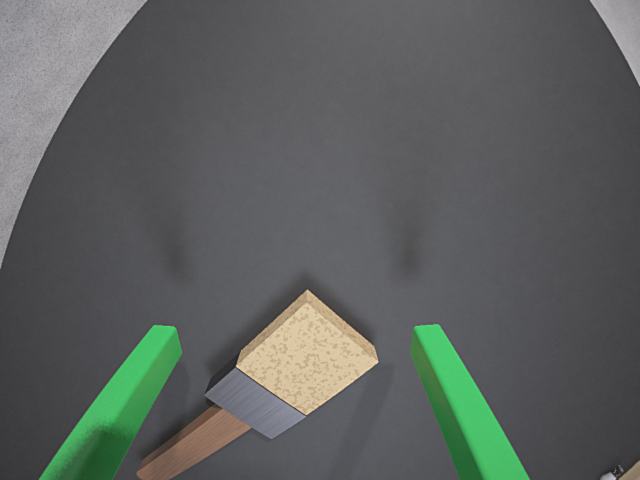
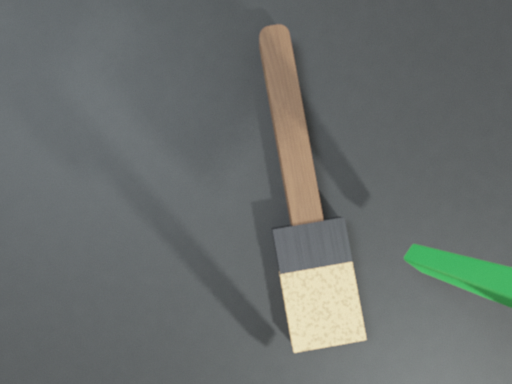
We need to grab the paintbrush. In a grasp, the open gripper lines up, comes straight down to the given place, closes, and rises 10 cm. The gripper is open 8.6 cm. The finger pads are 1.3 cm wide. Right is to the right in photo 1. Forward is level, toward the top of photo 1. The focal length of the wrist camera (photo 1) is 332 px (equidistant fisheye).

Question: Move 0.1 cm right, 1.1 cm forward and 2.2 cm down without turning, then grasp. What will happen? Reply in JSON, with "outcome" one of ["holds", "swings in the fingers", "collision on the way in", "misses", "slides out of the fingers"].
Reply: {"outcome": "slides out of the fingers"}

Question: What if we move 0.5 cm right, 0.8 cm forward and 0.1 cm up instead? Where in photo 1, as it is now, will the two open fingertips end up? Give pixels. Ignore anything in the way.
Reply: [187, 324] and [427, 322]
